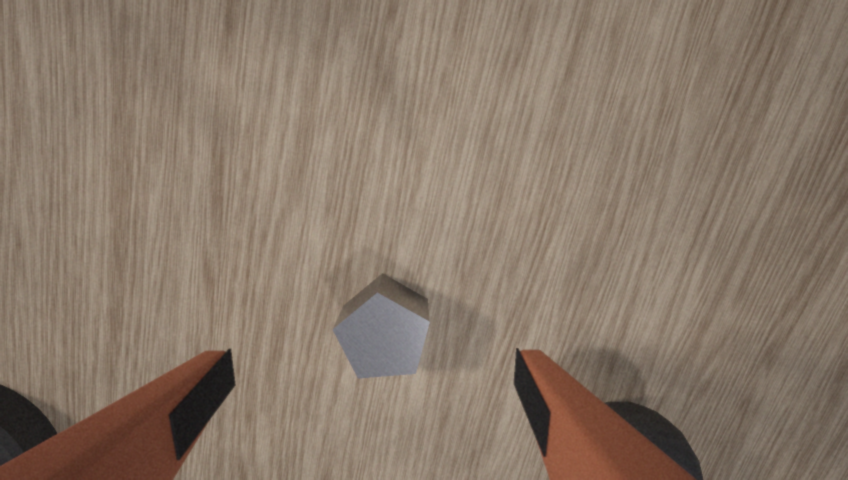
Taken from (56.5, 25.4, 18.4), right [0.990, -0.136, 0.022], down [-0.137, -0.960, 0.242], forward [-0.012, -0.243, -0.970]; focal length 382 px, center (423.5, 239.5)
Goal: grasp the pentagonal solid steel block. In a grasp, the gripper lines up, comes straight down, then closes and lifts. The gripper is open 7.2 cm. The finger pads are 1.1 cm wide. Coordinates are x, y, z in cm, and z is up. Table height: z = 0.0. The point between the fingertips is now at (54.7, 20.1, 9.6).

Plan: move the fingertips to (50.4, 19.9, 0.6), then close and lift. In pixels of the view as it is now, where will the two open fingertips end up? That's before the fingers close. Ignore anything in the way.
(233, 276) and (381, 277)

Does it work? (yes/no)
no
